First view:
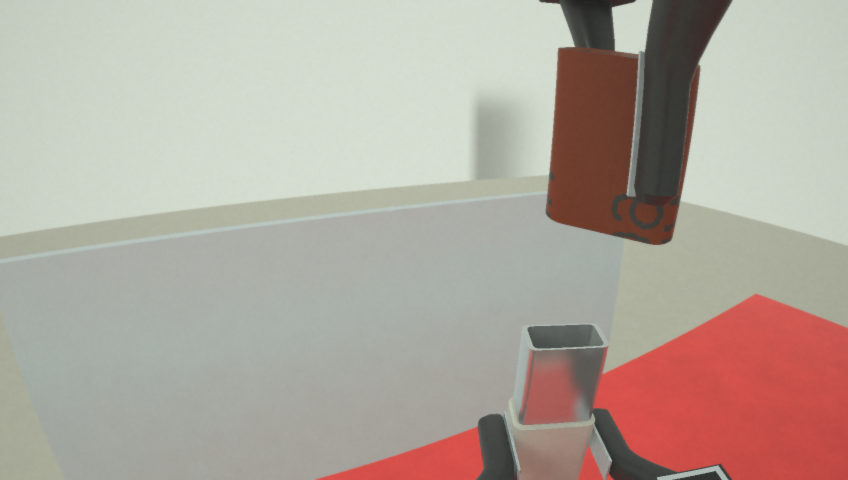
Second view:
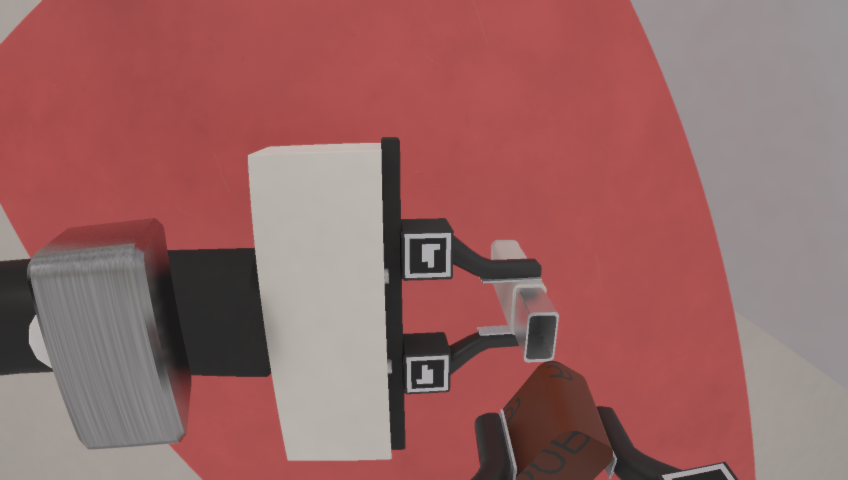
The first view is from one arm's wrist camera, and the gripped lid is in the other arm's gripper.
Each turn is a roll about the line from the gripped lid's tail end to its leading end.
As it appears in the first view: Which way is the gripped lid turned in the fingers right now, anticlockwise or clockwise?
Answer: Clockwise
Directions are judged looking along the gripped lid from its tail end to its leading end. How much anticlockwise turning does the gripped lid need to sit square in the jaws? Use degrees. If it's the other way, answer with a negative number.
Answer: +31
